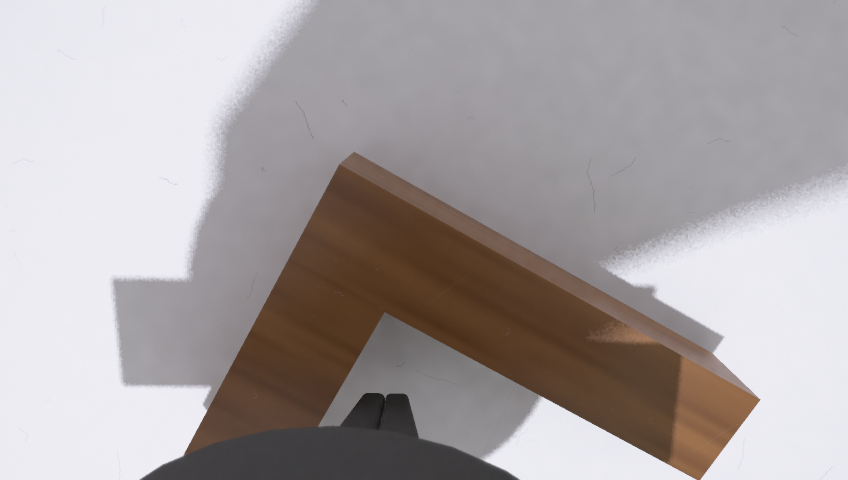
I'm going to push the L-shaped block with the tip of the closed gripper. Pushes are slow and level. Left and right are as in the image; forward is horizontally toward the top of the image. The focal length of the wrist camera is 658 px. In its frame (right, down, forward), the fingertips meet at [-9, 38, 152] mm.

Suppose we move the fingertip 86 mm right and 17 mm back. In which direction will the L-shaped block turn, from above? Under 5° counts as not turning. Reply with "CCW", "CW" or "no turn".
no turn

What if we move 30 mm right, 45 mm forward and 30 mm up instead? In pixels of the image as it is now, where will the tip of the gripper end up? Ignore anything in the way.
[544, 242]
